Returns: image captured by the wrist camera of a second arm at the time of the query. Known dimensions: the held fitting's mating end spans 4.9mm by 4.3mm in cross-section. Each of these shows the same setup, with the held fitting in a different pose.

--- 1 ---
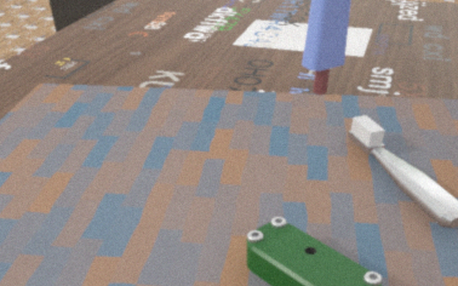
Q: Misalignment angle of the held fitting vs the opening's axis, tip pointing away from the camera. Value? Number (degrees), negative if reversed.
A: 1

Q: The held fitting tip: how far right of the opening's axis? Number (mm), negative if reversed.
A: -3

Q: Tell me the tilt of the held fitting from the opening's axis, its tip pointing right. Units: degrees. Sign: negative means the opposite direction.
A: -2

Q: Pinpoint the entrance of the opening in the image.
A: (310, 250)

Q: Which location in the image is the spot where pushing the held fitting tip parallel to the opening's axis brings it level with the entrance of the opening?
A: (304, 246)

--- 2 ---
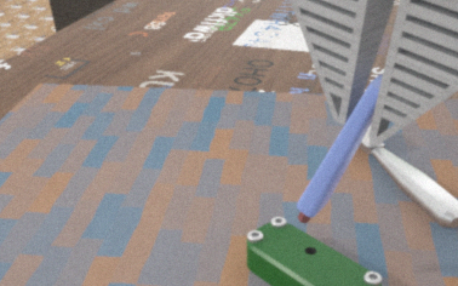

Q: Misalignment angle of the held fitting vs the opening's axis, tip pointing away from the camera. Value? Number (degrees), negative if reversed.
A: 13

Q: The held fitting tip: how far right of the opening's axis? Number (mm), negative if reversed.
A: -4

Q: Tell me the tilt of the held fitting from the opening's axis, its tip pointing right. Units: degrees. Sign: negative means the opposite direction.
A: -17

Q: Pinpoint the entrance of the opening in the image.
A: (310, 250)

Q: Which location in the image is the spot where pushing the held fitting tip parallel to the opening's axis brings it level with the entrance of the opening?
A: (299, 258)

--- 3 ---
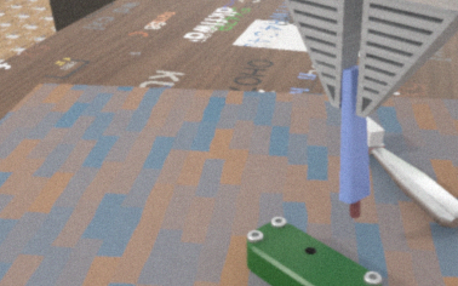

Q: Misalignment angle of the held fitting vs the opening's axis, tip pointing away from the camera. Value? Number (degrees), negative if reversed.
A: -7

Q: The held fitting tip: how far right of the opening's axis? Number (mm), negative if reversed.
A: 17

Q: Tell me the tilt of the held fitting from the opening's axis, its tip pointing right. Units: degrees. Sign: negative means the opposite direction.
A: 9

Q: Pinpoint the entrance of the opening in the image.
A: (310, 250)

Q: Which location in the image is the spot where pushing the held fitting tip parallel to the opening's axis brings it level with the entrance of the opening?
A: (354, 219)

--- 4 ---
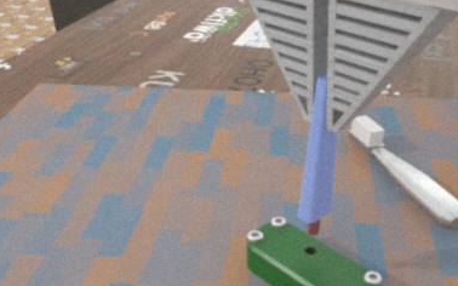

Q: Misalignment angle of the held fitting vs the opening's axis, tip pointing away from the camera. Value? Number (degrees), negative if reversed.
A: 0

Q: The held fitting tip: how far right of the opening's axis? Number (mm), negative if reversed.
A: 0

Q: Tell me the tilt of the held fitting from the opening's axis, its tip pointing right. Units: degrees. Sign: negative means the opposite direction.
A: 0

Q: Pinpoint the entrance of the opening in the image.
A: (310, 250)

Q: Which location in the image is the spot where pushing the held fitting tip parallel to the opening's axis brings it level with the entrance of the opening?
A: (310, 250)

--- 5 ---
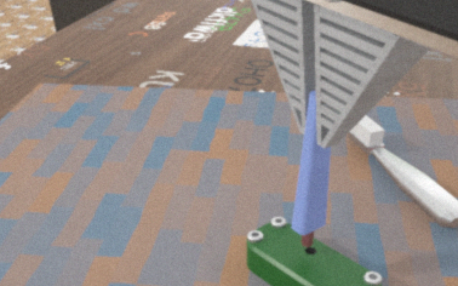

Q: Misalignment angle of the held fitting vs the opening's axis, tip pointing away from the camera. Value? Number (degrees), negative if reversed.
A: 0

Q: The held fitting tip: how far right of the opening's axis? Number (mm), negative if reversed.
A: -2

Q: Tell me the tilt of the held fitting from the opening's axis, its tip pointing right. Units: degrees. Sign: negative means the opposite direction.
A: 0

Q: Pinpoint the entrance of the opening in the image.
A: (310, 250)

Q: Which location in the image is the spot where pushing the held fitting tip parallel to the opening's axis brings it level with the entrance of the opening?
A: (305, 253)
